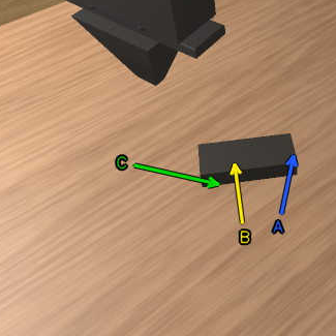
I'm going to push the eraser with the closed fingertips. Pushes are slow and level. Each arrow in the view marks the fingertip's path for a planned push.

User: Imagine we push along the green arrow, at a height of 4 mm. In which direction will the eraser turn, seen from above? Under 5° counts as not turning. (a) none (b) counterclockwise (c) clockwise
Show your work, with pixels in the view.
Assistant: The push goes from (135, 165) to (217, 184).
In the view, it goes mostly right.
The center of mass is at (247, 159).
The push's line passes below the center of mass.
Pushing right, below the center of mass, turns it counterclockwise.
Answer: b
